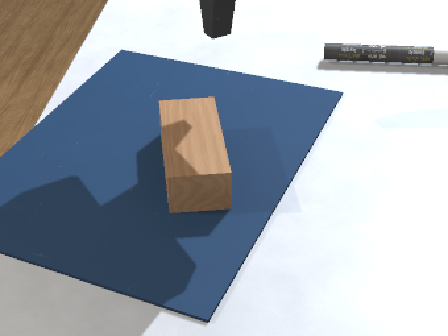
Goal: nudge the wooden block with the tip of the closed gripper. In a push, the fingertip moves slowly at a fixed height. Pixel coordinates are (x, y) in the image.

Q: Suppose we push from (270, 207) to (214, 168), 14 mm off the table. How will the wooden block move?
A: It slides, and turns clockwise by about 20° (seen from above).
